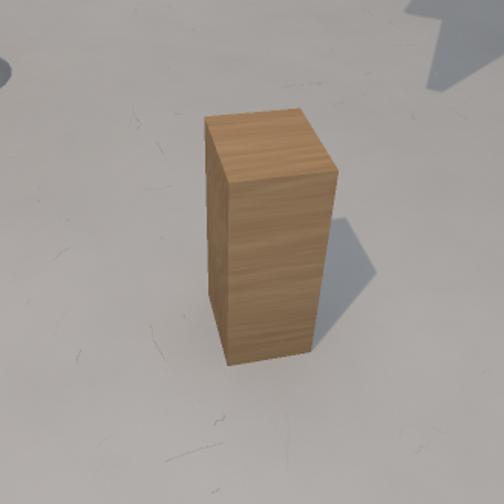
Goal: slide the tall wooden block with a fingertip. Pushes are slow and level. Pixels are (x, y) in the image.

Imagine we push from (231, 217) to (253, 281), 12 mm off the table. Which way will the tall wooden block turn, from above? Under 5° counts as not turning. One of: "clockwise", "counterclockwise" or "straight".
straight
